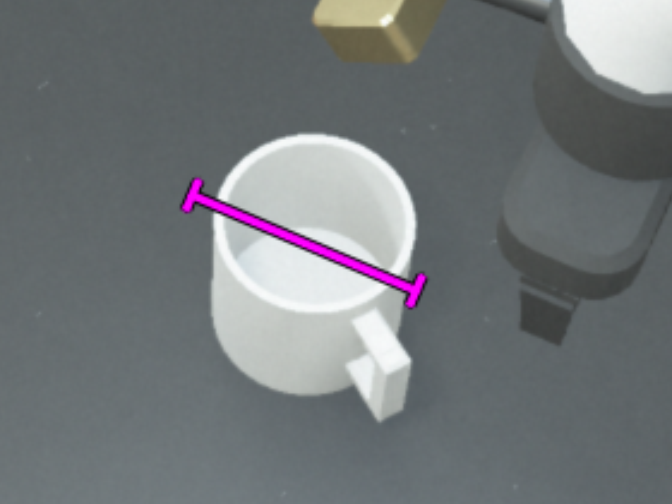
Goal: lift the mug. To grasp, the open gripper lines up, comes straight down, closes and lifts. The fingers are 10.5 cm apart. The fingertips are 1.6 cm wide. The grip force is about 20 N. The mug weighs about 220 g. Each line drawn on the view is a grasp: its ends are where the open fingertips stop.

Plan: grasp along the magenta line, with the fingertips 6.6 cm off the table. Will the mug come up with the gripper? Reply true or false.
true
